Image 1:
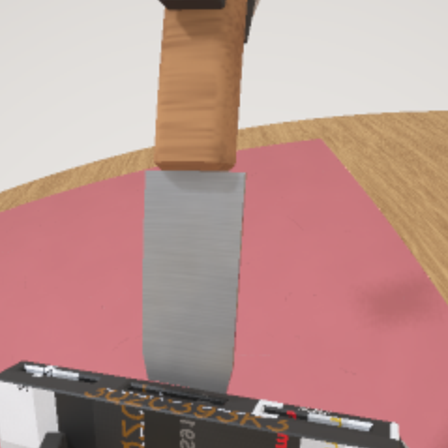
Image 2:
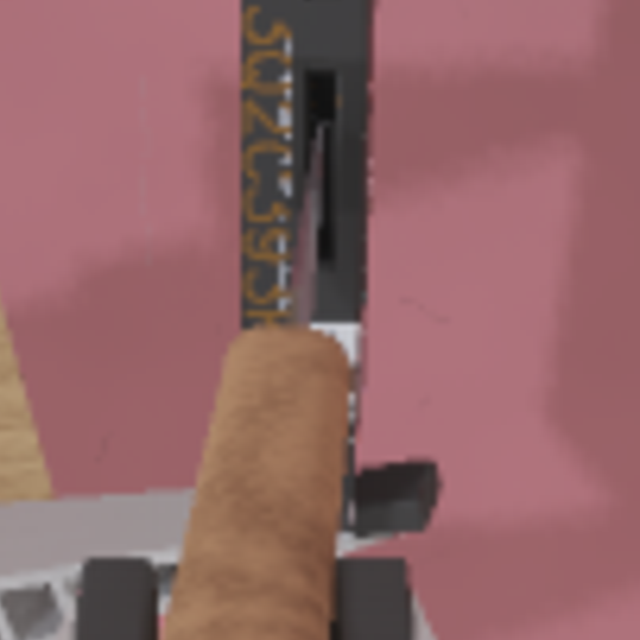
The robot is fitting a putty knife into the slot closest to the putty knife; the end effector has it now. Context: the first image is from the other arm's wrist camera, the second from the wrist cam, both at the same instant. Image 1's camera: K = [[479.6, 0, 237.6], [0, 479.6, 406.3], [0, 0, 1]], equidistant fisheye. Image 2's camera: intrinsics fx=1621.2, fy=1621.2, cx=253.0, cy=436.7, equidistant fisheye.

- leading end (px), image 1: (186, 386)
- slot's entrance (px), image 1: (174, 393)
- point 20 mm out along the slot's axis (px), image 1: (175, 327)
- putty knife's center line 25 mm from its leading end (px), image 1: (188, 300)
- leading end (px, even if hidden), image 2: (317, 202)
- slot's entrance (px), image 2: (320, 172)
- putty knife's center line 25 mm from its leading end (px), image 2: (306, 272)
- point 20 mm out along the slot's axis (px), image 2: (312, 223)
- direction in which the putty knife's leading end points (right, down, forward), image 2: [0.09, -0.50, 0.86]
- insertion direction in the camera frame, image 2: [0.09, -0.50, 0.86]
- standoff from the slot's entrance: 2.9 mm
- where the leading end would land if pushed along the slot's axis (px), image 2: (318, 195)
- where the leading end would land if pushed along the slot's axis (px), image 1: (185, 395)
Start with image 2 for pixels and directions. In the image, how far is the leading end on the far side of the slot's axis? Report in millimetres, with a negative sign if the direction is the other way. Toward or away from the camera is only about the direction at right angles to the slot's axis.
+3.7
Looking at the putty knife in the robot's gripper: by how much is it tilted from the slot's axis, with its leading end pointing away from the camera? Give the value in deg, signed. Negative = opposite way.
0
